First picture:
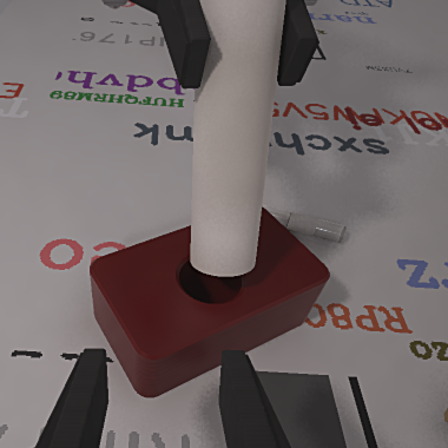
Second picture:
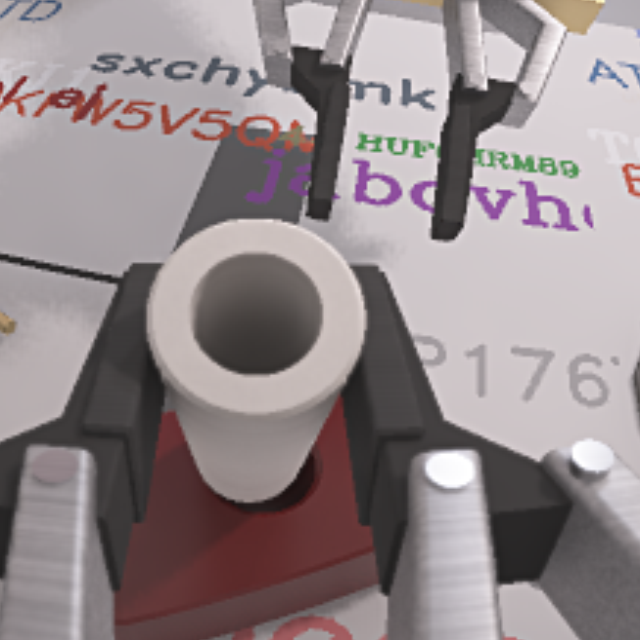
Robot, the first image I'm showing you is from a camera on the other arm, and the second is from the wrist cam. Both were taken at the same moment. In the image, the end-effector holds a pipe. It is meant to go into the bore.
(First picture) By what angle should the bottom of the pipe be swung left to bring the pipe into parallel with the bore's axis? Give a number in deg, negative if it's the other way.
+8.8
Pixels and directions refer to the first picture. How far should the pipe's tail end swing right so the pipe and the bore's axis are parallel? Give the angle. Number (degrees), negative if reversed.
+8.8
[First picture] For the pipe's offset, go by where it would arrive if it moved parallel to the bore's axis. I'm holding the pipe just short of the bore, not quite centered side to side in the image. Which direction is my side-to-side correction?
Leftward.
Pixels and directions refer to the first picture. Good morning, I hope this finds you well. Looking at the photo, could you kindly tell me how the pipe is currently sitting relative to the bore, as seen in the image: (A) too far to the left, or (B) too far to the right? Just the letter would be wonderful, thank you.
B
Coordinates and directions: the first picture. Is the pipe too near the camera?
No
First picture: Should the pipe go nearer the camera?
Yes
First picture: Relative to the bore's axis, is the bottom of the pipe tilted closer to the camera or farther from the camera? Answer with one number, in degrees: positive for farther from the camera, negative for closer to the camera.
-17.8
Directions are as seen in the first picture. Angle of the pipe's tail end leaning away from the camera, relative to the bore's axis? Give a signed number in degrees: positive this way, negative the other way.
+17.8
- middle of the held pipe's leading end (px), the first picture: (222, 260)
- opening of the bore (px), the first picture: (210, 276)
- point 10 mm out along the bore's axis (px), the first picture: (215, 258)
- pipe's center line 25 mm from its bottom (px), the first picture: (226, 198)
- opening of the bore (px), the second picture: (263, 464)
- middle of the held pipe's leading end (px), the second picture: (249, 450)
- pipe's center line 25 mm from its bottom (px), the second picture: (250, 429)
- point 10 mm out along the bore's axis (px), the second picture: (264, 444)
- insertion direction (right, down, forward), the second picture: [0.01, 0.80, 0.60]
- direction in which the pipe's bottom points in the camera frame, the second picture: [0.00, 0.55, 0.83]
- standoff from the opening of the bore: 8.0 mm
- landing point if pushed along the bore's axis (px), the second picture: (248, 466)
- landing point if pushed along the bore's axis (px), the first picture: (218, 274)
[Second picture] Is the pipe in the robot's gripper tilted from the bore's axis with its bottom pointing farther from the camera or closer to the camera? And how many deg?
19.7° farther
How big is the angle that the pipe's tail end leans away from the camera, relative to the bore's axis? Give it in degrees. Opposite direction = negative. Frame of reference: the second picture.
-19.7
